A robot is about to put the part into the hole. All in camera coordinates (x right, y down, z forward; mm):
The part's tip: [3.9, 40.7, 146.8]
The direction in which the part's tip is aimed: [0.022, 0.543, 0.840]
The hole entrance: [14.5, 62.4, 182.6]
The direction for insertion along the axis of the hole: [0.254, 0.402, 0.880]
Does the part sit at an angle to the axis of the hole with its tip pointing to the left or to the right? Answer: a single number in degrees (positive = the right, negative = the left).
-13
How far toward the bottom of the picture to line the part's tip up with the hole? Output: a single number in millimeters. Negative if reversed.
5
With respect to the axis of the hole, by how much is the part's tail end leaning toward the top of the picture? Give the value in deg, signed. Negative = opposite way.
8
